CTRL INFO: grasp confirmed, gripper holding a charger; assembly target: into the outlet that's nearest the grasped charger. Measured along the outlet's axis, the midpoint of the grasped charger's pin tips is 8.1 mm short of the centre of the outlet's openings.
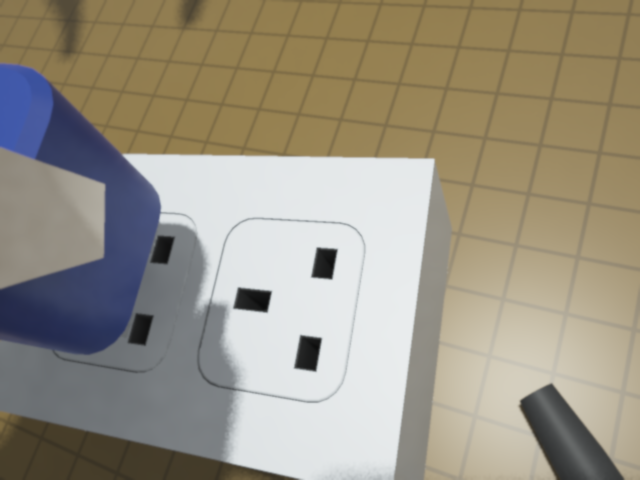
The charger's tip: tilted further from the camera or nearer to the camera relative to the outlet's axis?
further
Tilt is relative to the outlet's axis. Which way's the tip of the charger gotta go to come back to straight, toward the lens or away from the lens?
Toward
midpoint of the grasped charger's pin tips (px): x=103, y=276
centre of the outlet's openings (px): x=122, y=285
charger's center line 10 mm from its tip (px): x=82, y=265
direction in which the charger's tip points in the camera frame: [0.15, 0.33, 0.93]
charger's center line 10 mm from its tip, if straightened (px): x=77, y=265
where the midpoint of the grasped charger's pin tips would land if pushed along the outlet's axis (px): x=122, y=285
